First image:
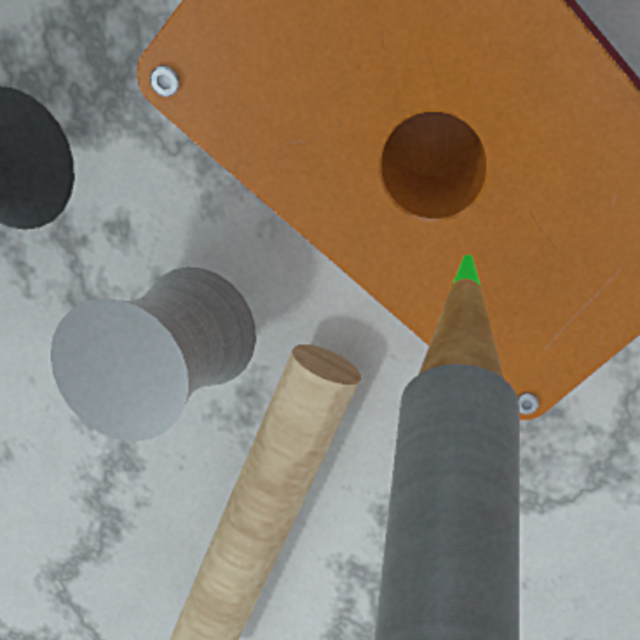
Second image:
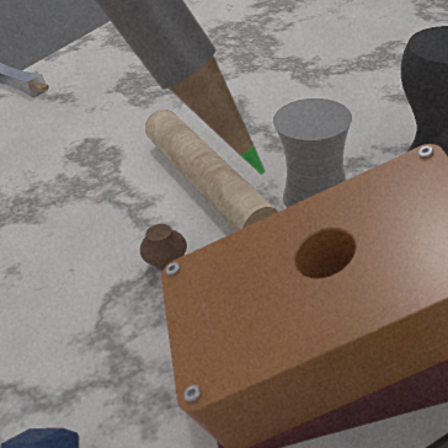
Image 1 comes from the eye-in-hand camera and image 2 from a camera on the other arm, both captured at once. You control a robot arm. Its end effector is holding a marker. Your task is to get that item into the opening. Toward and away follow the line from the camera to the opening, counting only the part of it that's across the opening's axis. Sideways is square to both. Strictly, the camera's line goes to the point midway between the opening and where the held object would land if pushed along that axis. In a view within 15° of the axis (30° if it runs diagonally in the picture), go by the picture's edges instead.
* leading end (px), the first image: (467, 258)
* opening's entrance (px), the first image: (434, 167)
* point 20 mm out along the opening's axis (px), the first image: (434, 203)
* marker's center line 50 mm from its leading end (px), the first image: (453, 514)
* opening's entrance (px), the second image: (324, 252)
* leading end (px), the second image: (262, 172)
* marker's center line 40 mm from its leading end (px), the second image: (166, 38)
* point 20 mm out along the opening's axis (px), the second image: (303, 209)
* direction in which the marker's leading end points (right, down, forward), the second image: [0.50, 0.67, 0.55]
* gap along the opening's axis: 39 mm
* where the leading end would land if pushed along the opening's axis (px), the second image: (311, 263)
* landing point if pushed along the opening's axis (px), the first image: (460, 179)
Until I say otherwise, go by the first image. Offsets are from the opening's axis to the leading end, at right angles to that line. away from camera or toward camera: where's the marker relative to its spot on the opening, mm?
away from camera, 3 mm
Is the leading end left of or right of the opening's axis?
right
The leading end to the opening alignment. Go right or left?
left
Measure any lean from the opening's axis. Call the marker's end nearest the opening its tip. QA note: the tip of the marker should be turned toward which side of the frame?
Left
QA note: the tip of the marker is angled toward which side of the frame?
Right
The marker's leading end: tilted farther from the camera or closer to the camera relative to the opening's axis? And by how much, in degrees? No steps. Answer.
closer, 16 degrees
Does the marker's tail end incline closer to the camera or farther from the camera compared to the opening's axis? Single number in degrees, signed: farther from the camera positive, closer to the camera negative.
16
